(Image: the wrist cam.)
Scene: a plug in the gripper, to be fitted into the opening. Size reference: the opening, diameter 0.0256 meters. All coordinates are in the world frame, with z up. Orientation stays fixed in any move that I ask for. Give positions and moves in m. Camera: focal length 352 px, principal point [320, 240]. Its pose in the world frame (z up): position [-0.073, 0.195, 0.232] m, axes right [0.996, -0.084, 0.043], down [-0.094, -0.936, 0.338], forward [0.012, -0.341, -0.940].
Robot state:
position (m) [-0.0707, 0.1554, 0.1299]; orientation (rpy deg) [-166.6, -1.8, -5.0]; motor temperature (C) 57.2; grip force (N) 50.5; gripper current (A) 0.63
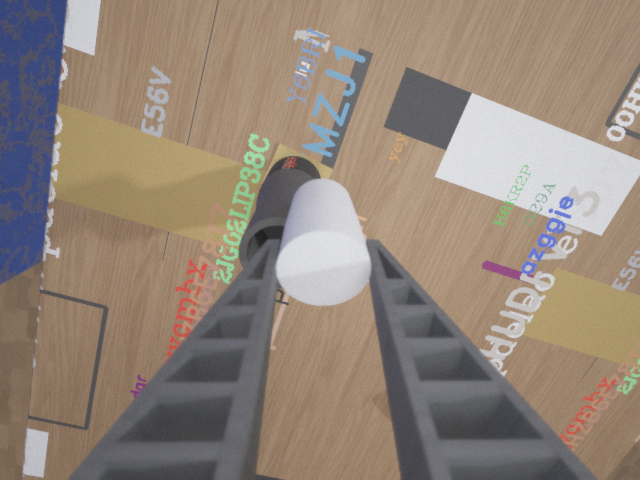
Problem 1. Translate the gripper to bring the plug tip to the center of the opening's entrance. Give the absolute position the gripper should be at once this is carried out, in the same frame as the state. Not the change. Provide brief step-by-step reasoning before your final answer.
Now at [-0.0707, 0.1554, 0.1299]
Move by [-0.0190, -0.0194, -0.0040]
x: -0.0707 - 0.0190 = -0.0897
y: 0.1554 - 0.0194 = 0.1360
z: 0.1299 - 0.0040 = 0.1259
Answer: [-0.0897, 0.1360, 0.1259]
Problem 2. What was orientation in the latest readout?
[-166.6, -1.8, -5.0]
